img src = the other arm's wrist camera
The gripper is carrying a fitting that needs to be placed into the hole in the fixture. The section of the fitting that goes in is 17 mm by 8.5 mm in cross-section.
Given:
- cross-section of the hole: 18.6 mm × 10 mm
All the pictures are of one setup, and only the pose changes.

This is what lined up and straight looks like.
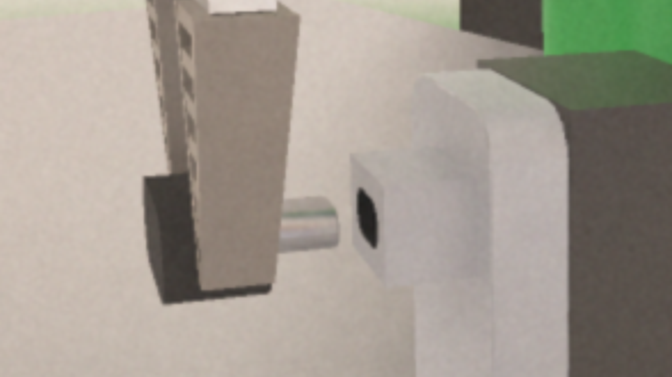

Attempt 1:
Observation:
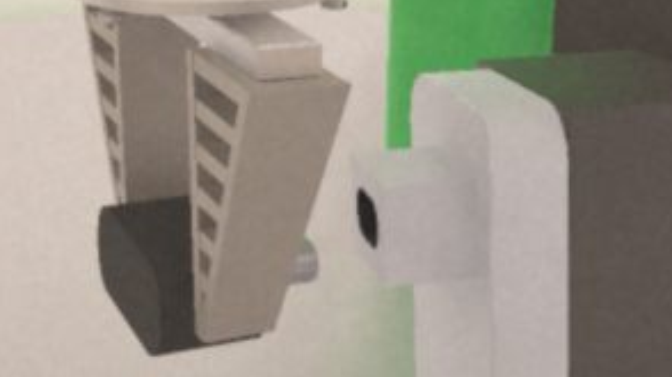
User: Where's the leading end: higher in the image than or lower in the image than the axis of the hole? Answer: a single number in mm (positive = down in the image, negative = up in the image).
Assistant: 6
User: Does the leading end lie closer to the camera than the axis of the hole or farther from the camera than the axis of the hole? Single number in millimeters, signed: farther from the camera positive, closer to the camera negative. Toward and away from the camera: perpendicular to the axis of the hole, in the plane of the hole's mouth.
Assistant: -3
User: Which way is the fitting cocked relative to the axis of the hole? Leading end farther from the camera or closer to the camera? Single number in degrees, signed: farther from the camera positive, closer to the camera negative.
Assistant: 12
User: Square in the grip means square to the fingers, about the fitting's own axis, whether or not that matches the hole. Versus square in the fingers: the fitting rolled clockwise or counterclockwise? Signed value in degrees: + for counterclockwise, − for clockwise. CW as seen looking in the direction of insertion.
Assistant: -3
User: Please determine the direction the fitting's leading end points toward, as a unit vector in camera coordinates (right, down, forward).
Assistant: [0.87, -0.09, 0.48]

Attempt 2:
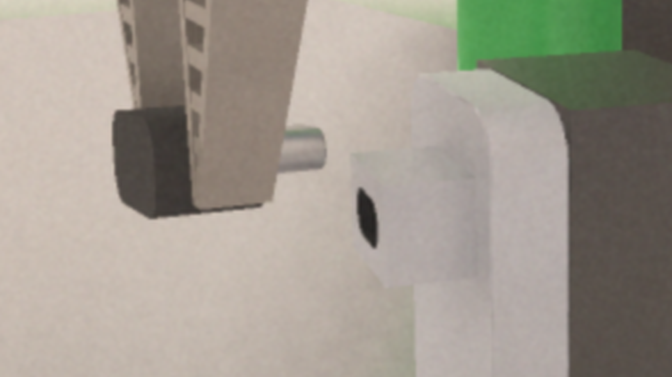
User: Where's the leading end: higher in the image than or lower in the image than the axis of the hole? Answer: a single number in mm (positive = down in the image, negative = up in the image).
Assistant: -15
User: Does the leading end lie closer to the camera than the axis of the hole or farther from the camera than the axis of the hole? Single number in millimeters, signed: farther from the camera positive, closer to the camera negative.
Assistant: -7
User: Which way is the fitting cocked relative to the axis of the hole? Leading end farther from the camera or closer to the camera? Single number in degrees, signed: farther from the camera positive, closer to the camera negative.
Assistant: 7
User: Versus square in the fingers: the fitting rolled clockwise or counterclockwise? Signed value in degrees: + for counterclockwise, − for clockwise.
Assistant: 8
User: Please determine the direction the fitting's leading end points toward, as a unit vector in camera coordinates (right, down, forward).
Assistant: [0.92, -0.08, 0.39]

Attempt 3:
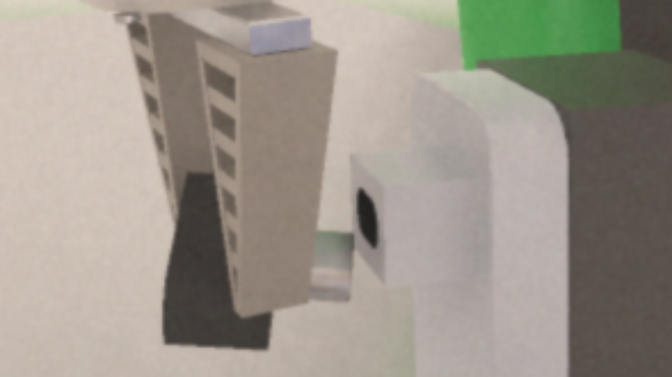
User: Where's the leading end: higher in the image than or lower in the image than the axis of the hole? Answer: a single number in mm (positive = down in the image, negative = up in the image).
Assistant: 10
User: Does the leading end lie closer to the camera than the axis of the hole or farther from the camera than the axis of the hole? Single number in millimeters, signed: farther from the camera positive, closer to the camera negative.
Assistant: 3
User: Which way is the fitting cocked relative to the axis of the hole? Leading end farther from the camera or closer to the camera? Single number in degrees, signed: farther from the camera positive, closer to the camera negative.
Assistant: -12
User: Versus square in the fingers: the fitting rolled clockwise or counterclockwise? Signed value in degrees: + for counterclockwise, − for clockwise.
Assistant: -30
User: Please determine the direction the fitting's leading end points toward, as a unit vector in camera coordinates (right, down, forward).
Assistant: [1.00, 0.07, 0.06]

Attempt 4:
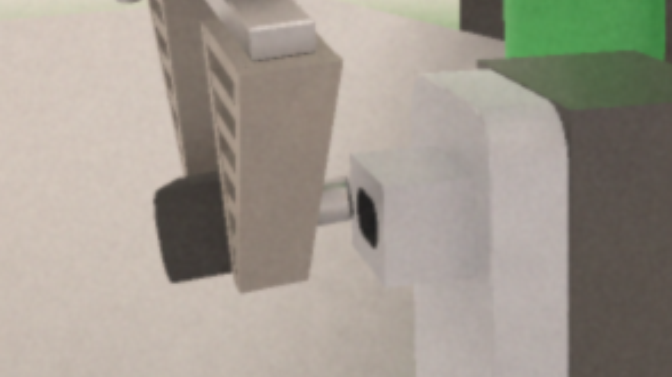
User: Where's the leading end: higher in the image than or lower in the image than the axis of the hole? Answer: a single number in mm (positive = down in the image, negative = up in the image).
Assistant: -4
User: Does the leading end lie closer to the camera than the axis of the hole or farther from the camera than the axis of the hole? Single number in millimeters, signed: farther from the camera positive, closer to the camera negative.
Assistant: -2
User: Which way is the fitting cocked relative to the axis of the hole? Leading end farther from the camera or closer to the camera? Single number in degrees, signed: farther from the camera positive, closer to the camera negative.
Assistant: -15
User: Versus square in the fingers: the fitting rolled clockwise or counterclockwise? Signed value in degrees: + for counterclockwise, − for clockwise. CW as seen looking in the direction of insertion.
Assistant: 23
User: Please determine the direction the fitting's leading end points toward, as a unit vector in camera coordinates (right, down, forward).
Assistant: [0.98, -0.18, 0.02]

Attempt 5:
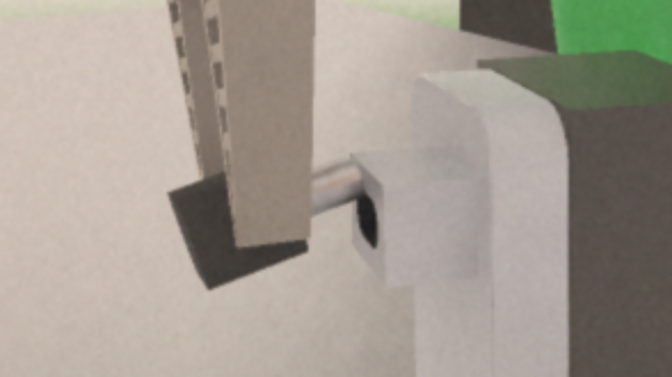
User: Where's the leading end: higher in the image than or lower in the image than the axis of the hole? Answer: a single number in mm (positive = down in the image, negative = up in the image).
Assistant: -9
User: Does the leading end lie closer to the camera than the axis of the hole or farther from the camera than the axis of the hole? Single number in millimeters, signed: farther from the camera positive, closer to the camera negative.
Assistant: -2
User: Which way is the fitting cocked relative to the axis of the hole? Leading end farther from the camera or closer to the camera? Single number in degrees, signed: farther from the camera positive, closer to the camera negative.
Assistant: -3
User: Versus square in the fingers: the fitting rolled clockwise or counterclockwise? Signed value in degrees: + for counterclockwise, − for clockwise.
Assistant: 0
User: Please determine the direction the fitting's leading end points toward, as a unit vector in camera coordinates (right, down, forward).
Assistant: [0.91, -0.34, 0.23]
